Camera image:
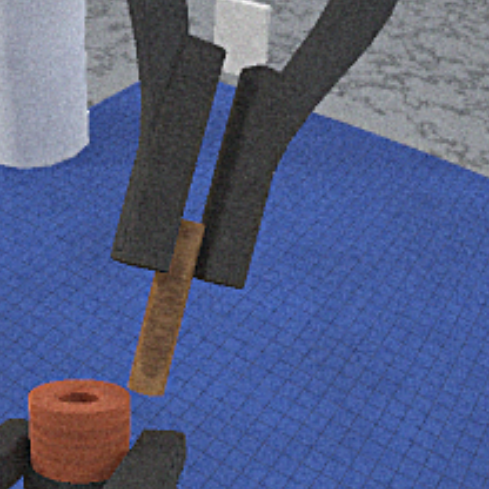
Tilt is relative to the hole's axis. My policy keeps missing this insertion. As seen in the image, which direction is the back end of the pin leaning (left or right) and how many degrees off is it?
Right, 12 degrees
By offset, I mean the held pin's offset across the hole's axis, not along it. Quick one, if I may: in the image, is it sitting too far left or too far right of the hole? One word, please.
right
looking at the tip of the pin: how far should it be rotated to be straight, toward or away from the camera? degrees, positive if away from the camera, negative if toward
+5°
